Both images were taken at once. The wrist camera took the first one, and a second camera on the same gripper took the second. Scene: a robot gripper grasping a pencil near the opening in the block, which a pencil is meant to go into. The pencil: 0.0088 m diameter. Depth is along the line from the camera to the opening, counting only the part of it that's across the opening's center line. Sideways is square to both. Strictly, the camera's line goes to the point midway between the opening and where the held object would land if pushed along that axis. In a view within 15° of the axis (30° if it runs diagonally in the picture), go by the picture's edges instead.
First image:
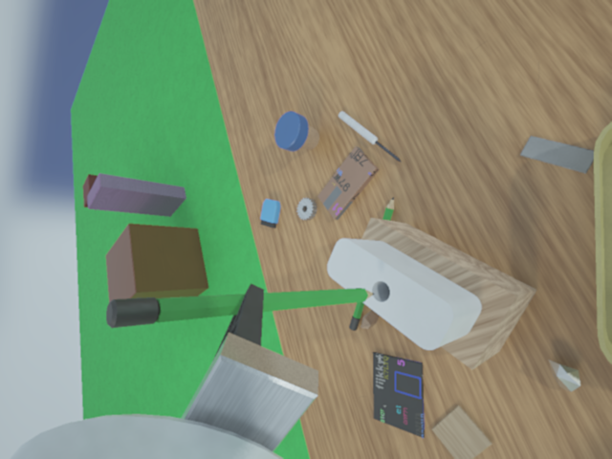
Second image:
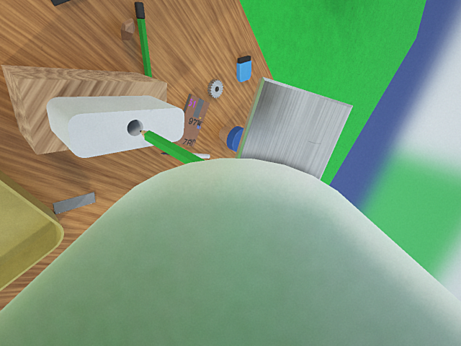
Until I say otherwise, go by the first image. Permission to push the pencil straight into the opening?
Yes. It's lined up and straight, so guide it straight in.
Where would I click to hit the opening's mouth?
(380, 291)
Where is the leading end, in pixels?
(373, 293)
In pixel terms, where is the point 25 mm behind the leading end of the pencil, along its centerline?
(347, 295)
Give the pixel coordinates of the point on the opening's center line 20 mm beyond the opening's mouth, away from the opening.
(362, 293)
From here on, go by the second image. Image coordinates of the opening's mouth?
(135, 128)
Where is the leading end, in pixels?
(140, 131)
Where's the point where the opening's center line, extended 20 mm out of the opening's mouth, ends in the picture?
(149, 136)
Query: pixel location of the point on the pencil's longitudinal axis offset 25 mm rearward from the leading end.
(160, 142)
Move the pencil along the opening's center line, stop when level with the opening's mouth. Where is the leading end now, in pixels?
(134, 127)
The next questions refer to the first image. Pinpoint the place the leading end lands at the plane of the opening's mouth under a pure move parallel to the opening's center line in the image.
(381, 292)
